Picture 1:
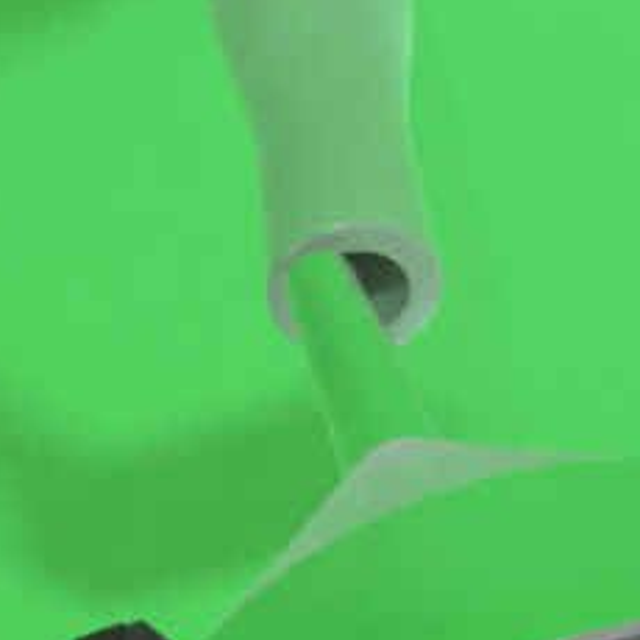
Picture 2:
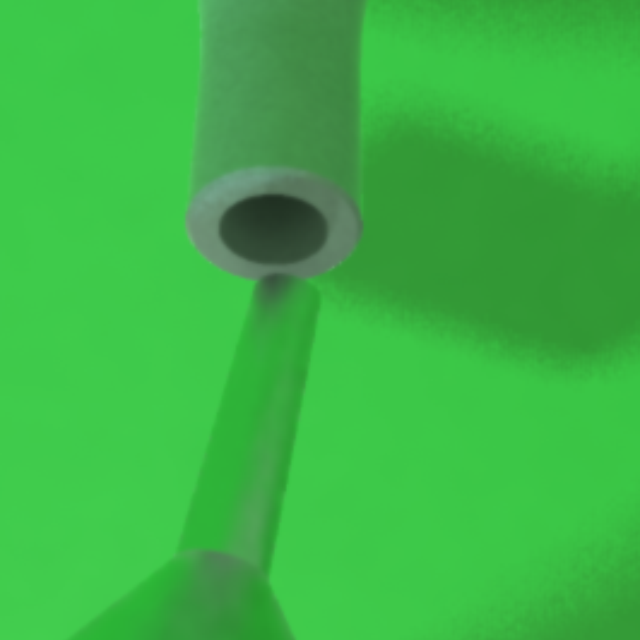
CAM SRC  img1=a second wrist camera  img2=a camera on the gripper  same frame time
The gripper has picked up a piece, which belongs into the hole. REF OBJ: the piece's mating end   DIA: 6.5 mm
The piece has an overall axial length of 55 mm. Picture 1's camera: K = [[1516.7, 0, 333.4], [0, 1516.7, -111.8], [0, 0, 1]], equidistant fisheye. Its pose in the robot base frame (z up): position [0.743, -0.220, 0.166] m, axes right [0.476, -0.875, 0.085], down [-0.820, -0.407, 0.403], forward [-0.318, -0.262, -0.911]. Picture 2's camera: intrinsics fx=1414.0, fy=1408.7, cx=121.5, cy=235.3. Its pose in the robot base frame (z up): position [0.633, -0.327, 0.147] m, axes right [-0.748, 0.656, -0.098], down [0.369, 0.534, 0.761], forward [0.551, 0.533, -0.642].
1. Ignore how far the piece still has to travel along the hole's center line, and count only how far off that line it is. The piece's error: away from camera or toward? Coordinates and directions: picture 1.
Toward the camera.

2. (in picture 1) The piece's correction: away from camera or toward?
Away from the camera.

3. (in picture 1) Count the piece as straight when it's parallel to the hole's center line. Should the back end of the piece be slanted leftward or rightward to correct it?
It should be slanted leftward.

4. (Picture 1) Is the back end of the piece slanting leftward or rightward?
It slants rightward.

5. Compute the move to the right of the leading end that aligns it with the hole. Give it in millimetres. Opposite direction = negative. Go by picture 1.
2.5

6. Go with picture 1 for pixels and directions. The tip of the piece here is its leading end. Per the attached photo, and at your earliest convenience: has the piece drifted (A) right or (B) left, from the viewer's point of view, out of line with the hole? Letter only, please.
B

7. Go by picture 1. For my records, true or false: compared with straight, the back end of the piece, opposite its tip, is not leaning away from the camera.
True

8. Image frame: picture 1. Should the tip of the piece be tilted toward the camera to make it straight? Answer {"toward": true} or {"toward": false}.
{"toward": true}
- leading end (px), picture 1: (319, 282)
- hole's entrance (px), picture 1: (355, 294)
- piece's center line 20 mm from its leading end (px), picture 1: (387, 447)
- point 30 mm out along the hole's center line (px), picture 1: (404, 601)
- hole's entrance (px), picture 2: (273, 230)
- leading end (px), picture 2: (287, 294)
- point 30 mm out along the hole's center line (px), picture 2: (259, 596)
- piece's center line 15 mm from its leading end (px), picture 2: (246, 463)
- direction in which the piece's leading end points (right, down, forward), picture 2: [0.26, -0.78, 0.57]
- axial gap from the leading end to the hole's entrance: 2.6 mm
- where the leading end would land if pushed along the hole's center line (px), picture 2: (288, 267)
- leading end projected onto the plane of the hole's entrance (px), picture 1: (317, 260)

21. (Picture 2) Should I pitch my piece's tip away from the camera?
Yes.

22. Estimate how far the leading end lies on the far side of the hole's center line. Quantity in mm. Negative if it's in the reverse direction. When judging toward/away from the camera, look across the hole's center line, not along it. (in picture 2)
4.4

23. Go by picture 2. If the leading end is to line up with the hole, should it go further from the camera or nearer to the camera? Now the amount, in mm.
4.4 mm nearer
